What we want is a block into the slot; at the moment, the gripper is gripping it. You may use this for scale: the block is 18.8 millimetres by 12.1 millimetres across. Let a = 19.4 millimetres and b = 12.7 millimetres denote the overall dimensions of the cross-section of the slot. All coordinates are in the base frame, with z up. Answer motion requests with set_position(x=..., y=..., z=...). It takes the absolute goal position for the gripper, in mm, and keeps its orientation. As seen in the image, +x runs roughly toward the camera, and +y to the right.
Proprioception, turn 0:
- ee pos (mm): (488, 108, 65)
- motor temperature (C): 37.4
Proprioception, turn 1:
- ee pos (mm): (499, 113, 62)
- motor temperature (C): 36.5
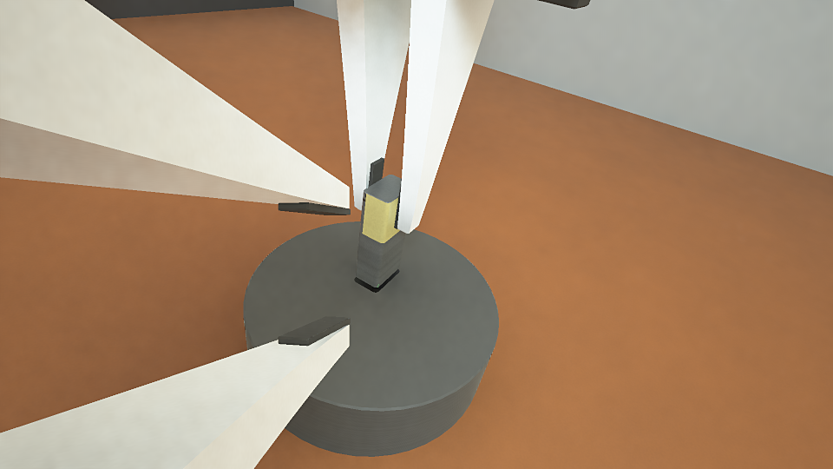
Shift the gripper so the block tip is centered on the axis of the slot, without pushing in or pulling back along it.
set_position(x=499, y=113, z=62)
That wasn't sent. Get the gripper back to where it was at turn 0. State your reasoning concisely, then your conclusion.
Now at (499, 113, 62)
Move by (-11, -5, 3)
x: 499 - 11 = 488
y: 113 - 5 = 108
z: 62 + 3 = 65
=> set_position(x=488, y=108, z=65)
